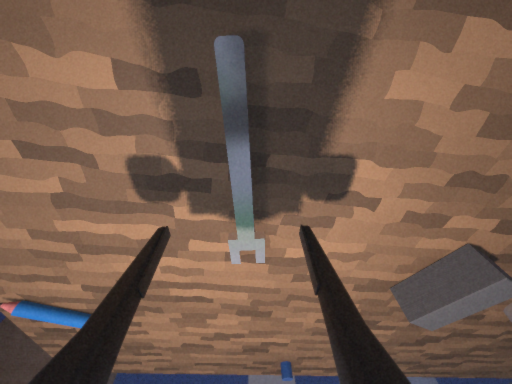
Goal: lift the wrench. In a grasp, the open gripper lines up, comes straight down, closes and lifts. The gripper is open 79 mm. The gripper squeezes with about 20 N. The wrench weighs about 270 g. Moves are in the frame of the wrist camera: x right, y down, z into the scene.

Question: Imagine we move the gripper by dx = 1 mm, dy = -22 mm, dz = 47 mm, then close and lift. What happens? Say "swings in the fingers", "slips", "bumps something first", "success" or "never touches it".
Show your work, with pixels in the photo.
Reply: Open fingertips: (194, 193) and (288, 193)
Their height above the table: 6 mm
Way in: clear.
The fingers overlap it by 4 mm from their tips.
Width at the pads: 15 mm
Once gripped, the pads press on it head-on.
Weight: about 270 g
Center of mass: (242, 193), 1 mm horizontally from the middle of where it's gripped
The pads can hold that.
Answer: success
